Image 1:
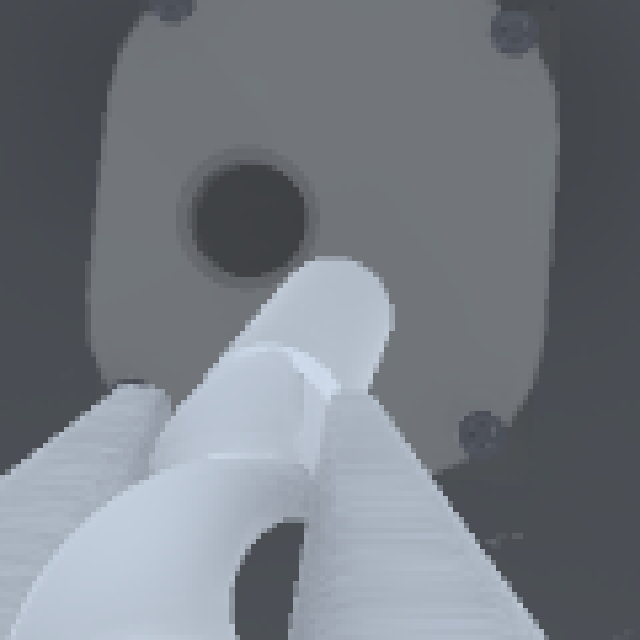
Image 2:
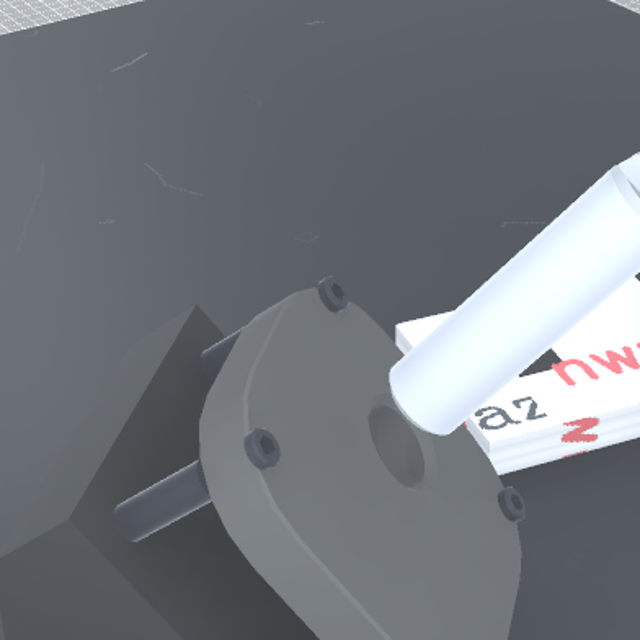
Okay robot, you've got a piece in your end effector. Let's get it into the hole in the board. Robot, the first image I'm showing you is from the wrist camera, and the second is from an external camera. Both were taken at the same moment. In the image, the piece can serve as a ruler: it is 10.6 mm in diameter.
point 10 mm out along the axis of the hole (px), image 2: (463, 411)
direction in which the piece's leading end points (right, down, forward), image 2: [-0.63, 0.62, 0.47]
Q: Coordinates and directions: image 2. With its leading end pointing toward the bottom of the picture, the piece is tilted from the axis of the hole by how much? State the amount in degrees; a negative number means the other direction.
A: +11
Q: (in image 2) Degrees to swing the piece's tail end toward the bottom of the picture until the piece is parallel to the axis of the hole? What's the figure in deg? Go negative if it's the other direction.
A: +11
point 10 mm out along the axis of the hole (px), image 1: (238, 212)
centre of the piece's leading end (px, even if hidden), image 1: (334, 313)
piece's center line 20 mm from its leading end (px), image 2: (530, 303)
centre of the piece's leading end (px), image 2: (416, 403)
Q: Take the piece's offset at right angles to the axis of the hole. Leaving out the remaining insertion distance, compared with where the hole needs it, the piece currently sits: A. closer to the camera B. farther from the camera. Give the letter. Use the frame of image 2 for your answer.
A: A
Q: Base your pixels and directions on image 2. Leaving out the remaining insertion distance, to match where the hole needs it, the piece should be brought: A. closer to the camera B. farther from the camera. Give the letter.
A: B
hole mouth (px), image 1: (247, 217)
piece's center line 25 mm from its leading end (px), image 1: (297, 375)
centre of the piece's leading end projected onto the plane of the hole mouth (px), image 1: (337, 311)
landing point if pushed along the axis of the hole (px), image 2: (347, 441)
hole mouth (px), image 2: (403, 442)
